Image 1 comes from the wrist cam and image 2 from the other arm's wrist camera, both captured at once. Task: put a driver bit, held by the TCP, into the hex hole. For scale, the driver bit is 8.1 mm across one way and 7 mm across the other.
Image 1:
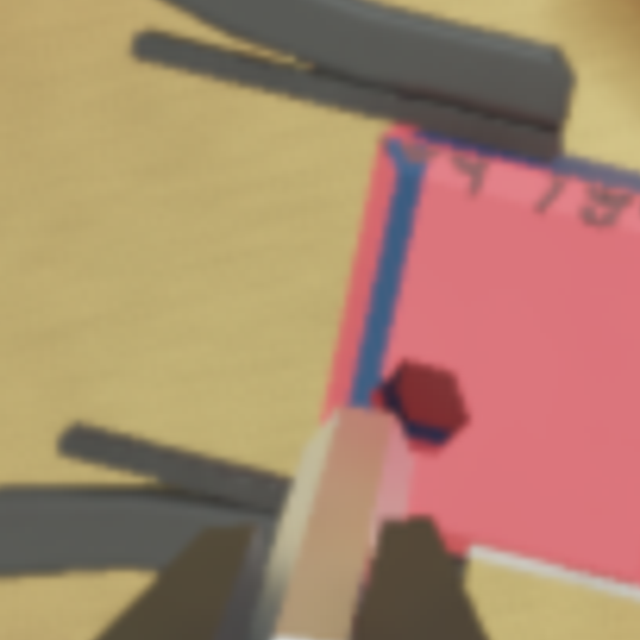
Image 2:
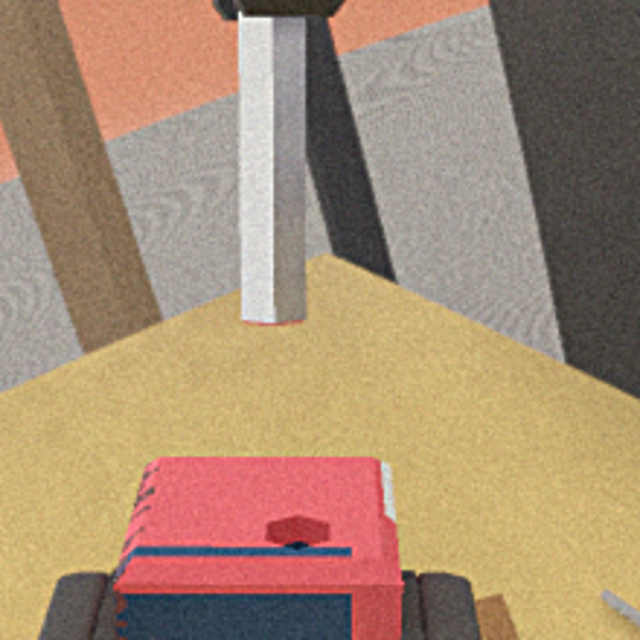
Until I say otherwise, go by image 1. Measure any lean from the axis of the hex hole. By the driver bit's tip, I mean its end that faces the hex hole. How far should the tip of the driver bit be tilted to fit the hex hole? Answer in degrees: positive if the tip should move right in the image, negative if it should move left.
+8°
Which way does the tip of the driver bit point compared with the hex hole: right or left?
Left
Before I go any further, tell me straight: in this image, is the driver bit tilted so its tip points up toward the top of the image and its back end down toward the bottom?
Yes
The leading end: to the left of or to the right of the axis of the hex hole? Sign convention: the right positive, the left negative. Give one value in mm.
0.6
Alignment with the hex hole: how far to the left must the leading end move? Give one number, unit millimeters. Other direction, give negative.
0.6
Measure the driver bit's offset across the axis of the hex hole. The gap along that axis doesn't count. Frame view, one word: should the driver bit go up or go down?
down
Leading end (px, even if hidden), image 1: [360, 453]
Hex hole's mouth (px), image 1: [419, 407]
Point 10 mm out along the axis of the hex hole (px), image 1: [396, 434]
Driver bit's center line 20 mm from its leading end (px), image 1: [341, 531]
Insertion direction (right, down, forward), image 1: [0.11, -0.22, 0.97]
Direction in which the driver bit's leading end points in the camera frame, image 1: [-0.03, -0.26, 0.97]
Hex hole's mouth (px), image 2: [297, 531]
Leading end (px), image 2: [273, 320]
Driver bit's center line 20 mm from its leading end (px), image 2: [272, 139]
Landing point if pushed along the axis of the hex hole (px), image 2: [277, 531]
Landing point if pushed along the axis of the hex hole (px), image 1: [426, 380]
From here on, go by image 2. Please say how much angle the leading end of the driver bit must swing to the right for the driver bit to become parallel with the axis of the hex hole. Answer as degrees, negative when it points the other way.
0
